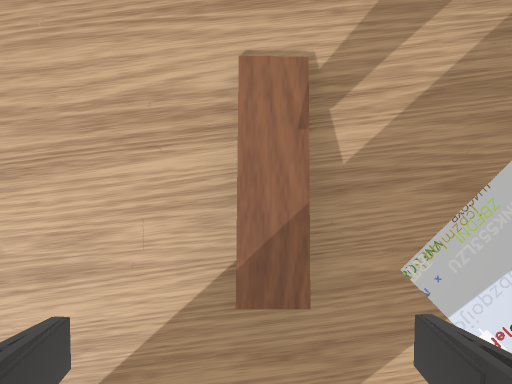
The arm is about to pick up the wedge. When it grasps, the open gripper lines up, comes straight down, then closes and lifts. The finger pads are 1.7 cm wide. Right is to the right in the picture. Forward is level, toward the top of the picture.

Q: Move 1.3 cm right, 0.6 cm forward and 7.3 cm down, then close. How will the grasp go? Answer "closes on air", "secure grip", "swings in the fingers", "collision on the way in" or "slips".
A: secure grip
